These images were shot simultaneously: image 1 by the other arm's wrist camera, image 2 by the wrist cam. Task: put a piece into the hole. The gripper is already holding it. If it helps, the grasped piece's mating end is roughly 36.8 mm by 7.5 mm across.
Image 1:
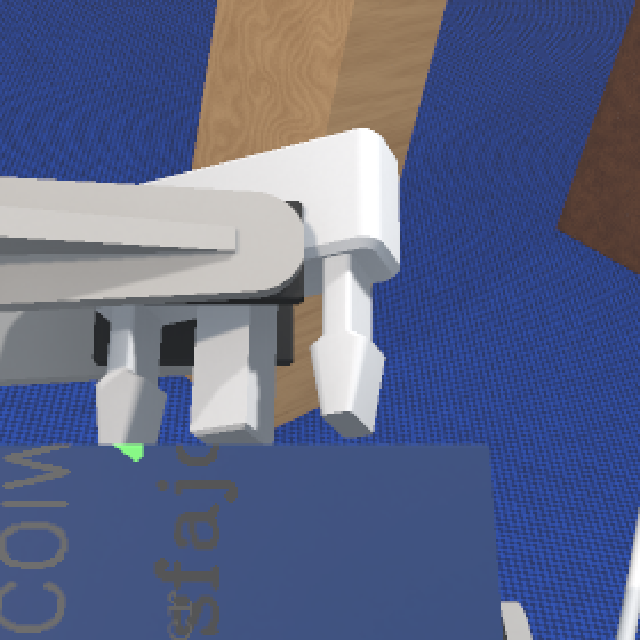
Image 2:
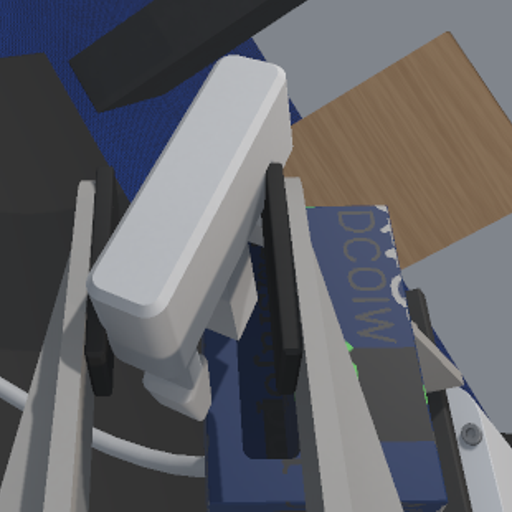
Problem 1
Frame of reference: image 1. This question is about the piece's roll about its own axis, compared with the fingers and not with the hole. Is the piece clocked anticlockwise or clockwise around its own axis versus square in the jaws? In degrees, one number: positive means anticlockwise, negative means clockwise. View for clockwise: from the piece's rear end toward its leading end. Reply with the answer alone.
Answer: -27
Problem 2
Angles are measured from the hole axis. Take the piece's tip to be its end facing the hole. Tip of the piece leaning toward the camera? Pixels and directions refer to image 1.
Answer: Yes
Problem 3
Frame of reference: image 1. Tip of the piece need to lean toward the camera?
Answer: No
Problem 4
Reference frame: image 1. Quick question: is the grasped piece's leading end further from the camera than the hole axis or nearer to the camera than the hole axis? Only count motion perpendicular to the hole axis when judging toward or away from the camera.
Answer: Further
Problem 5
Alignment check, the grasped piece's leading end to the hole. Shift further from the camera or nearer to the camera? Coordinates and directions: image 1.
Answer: Nearer
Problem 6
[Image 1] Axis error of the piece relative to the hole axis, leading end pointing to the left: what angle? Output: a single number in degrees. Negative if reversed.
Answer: 2
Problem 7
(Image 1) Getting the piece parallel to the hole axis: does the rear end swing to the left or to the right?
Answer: Left
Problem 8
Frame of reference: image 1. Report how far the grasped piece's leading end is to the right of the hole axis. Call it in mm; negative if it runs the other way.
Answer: -0.1
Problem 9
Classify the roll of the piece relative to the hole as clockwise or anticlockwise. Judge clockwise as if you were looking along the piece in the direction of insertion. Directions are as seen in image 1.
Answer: Clockwise
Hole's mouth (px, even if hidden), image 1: [232, 497]
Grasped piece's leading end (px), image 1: [231, 442]
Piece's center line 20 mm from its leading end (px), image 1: [238, 294]
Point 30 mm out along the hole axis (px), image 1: [232, 250]
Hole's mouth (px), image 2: [262, 334]
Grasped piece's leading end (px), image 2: [226, 312]
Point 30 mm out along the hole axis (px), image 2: [272, 236]
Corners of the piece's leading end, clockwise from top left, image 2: [246, 219], [288, 233], [202, 422], [156, 401]
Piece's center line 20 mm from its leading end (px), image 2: [210, 241]
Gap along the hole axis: 7.9 mm
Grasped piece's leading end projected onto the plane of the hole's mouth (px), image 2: [225, 335]
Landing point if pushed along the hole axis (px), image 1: [232, 507]
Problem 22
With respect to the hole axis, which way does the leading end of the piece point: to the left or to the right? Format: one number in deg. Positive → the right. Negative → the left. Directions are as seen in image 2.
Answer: 8
